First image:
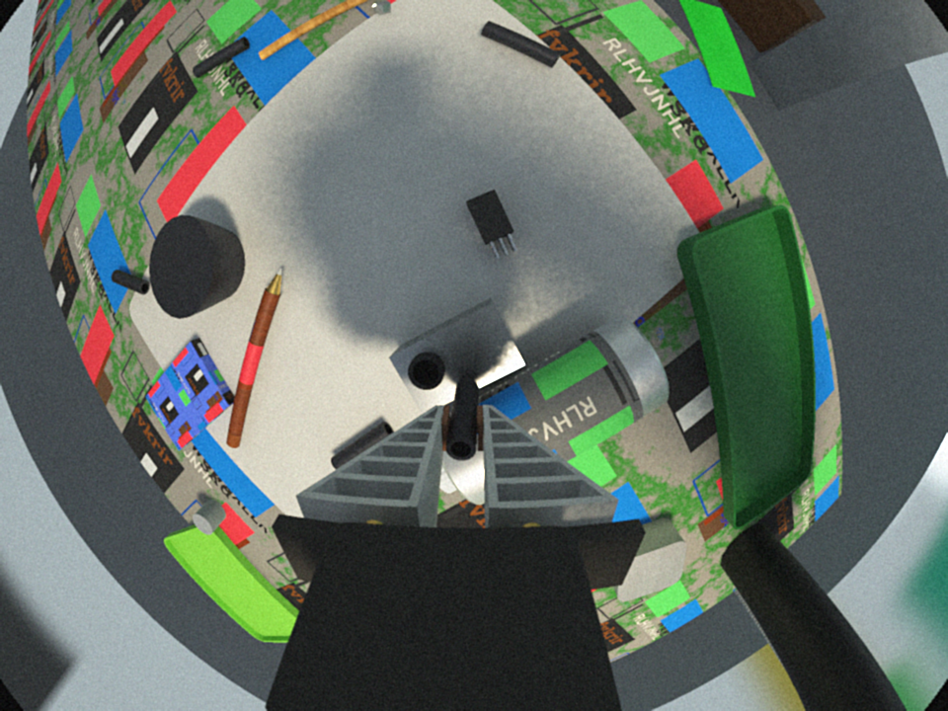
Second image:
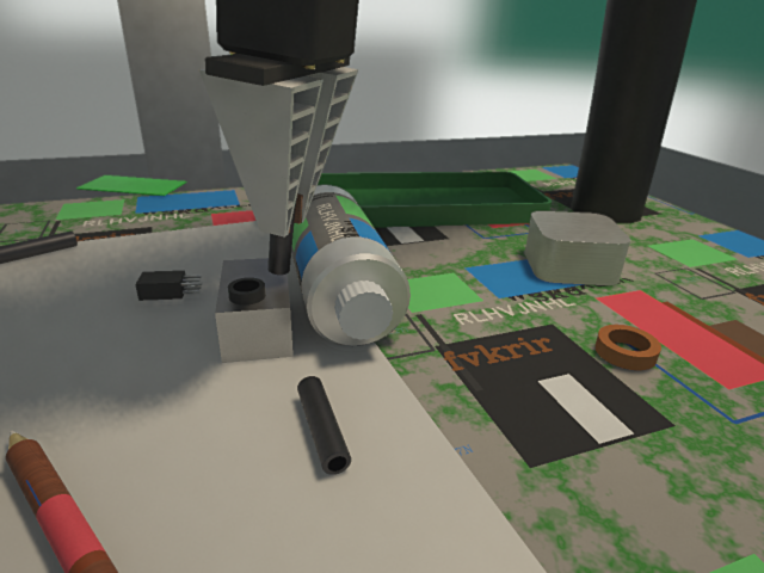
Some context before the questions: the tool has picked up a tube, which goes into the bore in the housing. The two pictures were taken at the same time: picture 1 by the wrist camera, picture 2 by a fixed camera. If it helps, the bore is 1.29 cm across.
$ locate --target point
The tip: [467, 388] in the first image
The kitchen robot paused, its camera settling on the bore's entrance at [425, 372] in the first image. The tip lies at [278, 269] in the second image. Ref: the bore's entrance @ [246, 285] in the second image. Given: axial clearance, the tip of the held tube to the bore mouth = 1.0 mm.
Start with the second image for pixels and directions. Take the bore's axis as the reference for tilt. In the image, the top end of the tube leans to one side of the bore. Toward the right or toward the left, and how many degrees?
Toward the right, 6.9°

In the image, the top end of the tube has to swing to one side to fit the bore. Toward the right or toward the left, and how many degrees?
Toward the left, 6.9°

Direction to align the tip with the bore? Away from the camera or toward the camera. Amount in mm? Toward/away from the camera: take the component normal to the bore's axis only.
14 mm toward

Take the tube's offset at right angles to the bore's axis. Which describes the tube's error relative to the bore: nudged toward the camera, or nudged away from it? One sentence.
It's nudged away from the camera.

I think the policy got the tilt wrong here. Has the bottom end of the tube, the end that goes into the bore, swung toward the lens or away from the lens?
away
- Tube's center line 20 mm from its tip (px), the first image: [465, 410]
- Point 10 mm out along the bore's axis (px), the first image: [422, 379]
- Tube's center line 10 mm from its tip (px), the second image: [280, 252]
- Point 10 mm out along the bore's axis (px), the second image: [244, 267]
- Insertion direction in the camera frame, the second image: [-0.03, 0.88, 0.47]
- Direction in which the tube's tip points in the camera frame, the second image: [-0.17, 0.84, 0.52]
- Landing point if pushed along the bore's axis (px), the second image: [278, 271]
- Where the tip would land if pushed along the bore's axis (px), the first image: [467, 388]
